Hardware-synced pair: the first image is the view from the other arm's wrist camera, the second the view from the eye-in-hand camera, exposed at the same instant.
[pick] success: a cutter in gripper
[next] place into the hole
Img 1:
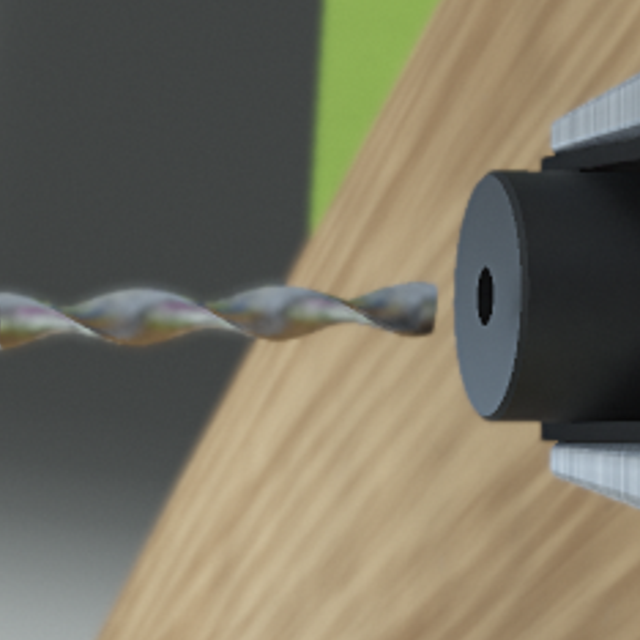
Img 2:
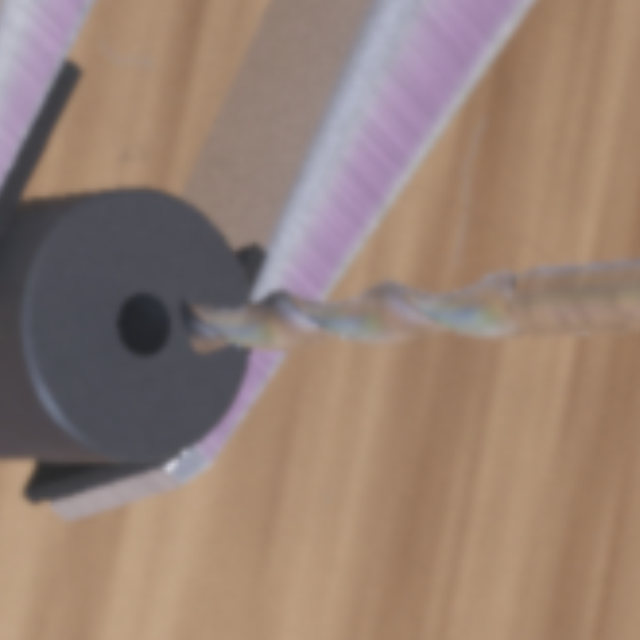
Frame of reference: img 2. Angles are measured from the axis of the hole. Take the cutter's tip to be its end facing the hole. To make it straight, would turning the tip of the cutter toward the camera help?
No
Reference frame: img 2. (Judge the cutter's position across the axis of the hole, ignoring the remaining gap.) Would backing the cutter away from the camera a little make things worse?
Yes
